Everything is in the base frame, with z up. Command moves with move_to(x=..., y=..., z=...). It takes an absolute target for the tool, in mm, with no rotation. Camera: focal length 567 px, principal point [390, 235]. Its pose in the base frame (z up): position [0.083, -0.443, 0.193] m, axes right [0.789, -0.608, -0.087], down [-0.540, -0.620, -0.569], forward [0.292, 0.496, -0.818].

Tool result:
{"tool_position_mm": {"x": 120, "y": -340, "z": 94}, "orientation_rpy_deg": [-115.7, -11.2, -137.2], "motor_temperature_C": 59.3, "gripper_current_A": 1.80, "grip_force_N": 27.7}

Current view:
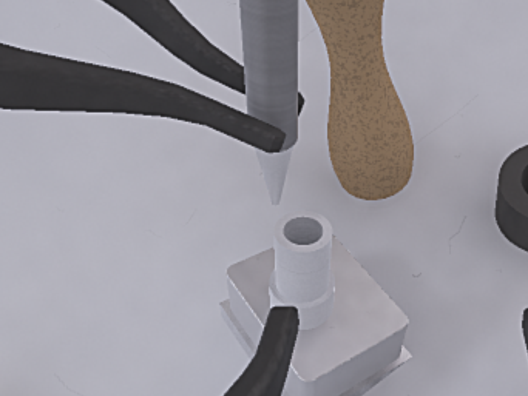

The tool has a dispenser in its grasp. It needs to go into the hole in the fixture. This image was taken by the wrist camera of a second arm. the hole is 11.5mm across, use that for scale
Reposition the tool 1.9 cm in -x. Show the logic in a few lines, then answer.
Now at {"x": 120, "y": -340, "z": 94}
Move by {"x": -19, "y": 0, "z": 0}
x: 120 - 19 = 101
y: -340 + 0 = -340
z: 94 + 0 = 94
Answer: move_to(x=101, y=-340, z=94)
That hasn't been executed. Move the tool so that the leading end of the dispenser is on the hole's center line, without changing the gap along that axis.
move_to(x=124, y=-349, z=93)
